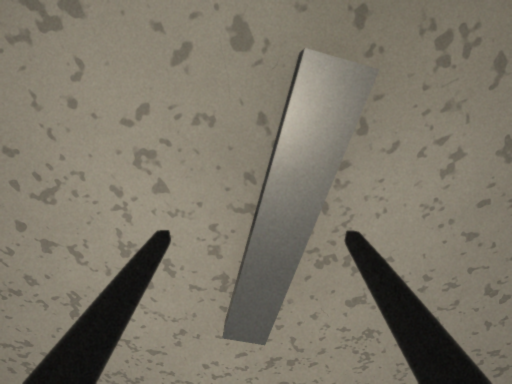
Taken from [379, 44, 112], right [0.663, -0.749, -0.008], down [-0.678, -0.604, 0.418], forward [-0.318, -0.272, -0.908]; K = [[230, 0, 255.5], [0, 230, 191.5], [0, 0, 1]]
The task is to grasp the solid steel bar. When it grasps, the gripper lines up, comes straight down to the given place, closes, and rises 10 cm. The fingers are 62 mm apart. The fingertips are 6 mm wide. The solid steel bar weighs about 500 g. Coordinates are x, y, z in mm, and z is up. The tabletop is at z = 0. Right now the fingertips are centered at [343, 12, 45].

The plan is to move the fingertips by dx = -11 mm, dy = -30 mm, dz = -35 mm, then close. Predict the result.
It's held firmly, and lifts cleanly.
